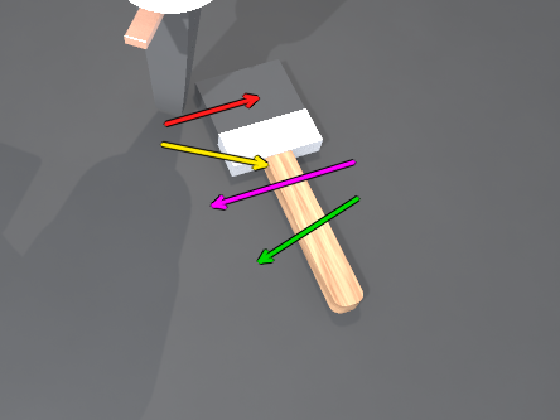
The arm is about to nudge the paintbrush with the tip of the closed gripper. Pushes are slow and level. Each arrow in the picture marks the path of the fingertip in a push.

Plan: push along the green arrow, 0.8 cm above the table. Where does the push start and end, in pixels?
From [357, 198] to [260, 261]

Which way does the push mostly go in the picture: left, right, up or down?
left

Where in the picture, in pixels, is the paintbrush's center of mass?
[274, 152]

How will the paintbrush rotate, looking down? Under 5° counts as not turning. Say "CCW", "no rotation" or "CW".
CW
